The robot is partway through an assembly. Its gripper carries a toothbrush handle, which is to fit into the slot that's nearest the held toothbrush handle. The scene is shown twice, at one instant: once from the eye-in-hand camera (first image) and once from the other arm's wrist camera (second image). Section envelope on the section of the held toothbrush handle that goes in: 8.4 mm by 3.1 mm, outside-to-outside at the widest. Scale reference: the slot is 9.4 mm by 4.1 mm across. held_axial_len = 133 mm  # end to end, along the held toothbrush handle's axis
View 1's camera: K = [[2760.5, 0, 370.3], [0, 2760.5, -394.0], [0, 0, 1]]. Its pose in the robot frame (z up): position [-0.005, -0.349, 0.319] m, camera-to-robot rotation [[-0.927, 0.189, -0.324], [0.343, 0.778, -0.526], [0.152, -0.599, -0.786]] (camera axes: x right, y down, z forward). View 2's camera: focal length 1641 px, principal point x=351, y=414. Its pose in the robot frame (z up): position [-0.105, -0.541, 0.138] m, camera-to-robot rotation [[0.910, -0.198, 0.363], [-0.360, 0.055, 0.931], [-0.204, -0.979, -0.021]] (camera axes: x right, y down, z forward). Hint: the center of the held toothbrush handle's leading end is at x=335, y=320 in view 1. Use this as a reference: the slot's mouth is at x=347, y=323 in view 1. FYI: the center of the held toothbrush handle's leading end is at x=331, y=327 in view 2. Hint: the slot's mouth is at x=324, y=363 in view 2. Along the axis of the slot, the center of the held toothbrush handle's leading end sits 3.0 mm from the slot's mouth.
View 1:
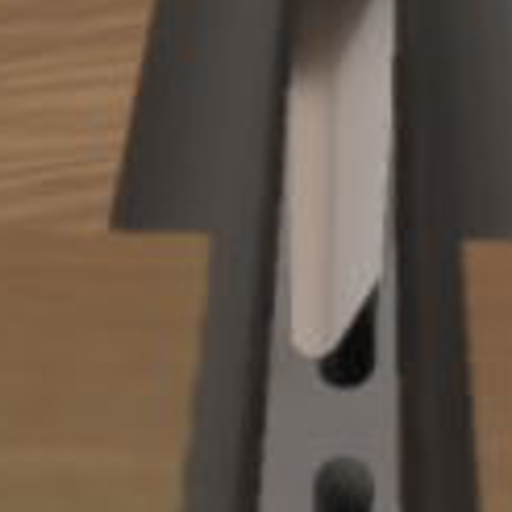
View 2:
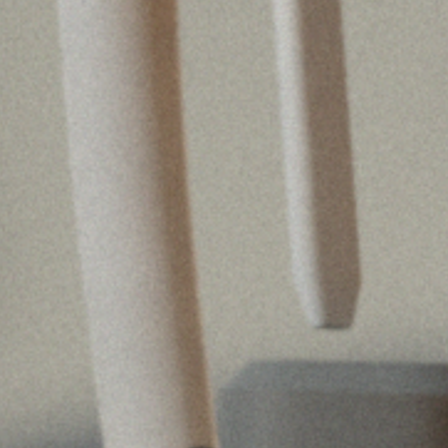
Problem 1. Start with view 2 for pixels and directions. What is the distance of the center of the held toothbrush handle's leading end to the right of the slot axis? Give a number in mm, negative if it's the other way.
0.6

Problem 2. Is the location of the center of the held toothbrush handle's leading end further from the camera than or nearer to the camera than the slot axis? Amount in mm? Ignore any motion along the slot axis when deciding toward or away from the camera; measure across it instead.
1.0 mm further

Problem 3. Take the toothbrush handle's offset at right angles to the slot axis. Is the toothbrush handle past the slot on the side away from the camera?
Yes

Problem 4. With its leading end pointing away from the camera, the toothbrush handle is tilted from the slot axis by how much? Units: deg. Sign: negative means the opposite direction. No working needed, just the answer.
-4

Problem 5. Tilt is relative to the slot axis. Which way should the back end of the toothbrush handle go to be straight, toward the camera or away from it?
Toward the camera, by 4°.

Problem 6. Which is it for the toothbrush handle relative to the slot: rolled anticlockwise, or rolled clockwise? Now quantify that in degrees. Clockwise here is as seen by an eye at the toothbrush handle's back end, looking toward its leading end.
30 deg clockwise

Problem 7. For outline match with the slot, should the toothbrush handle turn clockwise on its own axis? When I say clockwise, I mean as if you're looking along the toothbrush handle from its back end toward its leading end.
No

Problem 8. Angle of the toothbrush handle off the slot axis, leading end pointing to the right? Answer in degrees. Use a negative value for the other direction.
6
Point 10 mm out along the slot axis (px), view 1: x=335, y=263
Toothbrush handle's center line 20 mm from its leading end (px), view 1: x=338, y=212
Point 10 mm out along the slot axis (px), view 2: x=327, y=244
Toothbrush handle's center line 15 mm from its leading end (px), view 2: x=318, y=152
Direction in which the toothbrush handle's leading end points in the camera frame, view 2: [0.07, 1.00, -0.05]
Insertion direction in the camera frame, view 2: [-0.02, 1.00, 0.02]
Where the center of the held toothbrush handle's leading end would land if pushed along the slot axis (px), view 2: x=330, y=363
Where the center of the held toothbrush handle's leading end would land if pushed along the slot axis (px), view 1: x=339, y=337
